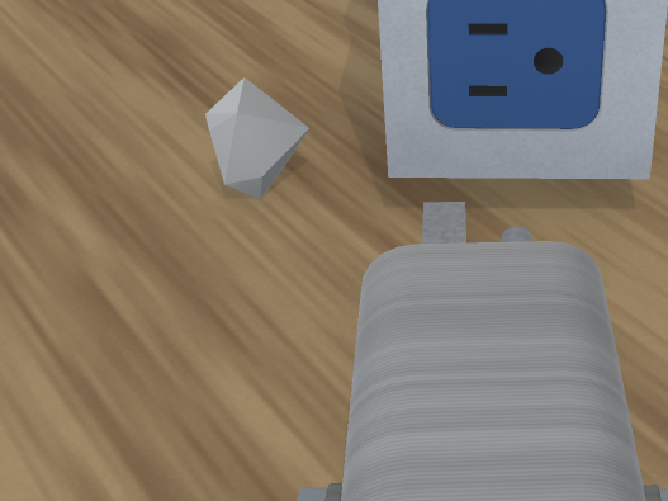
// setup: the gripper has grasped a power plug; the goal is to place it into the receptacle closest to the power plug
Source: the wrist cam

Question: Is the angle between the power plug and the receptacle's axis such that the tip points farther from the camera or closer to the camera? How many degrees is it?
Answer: 0°

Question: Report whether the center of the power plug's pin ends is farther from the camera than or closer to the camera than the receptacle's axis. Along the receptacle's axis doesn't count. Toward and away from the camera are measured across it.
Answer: farther

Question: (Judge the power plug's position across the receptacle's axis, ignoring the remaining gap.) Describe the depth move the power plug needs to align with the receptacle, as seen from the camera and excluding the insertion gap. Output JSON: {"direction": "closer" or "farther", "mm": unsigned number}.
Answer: {"direction": "closer", "mm": 9}

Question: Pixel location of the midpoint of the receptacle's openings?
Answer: (516, 60)

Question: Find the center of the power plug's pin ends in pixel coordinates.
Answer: (478, 237)

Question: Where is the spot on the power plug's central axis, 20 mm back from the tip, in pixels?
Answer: (482, 324)

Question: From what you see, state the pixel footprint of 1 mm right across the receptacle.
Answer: 5.5

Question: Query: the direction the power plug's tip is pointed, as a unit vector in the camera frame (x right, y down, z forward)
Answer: [-0.05, -0.55, 0.83]

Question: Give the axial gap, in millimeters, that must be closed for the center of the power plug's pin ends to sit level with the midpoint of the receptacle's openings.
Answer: 42 mm

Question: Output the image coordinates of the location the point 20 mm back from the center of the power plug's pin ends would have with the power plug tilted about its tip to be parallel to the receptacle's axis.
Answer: (475, 324)

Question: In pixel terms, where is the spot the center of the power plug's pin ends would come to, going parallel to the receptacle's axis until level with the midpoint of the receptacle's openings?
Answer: (482, 101)
